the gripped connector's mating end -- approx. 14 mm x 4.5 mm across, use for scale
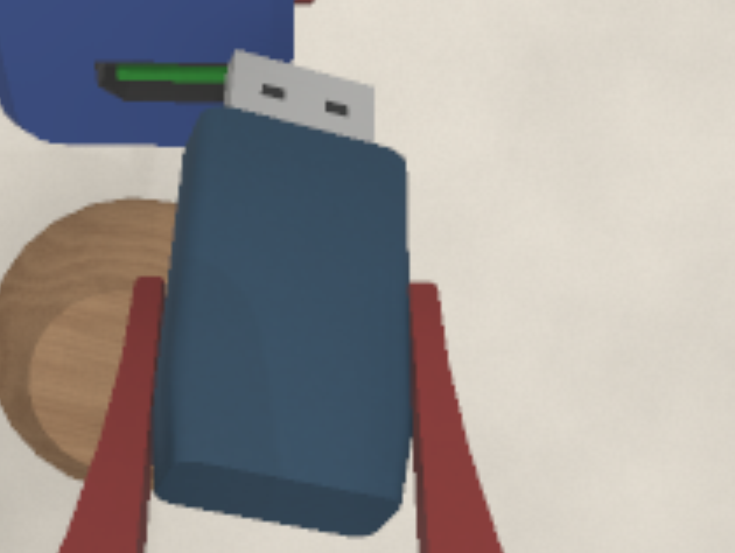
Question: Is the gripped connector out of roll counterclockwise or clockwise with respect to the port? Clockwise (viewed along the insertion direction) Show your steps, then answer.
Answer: Across its tip, its midline runs from (228, 62) to (366, 99)
Matched to the port, that would run from (225, 78) to (371, 84)
So it's rolled about 18° clockwise
Answer: clockwise
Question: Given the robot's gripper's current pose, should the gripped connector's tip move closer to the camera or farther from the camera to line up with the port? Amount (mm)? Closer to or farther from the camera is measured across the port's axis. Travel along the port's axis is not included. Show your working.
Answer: Tip at (298, 81), port at (174, 82)
Gap along the axis ≈ 0.3 mm
Pushed straight in, it lands at (298, 79)
Its miss has a component of 10.1 px closer to the camera
Scale that way ≈ 7.16 px/mm
Offset = 10.1 / 7.16 = 1.4 mm
Answer: farther, 1.4 mm
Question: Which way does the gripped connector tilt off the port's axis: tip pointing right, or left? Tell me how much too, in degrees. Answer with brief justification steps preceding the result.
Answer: Tip at (298, 81)
30 mm back along its center line: (284, 355)
If it were straight, that would be at (296, 352)
The difference has a component of 11.2 px left
At about 12.38 px/mm, that's 11.2 / 12.38 = 0.9 mm
Its tail end leans asin(0.9 / 30) = 2° that way, so its tip points right
Answer: right, 2 degrees
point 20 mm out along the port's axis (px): (158, 251)
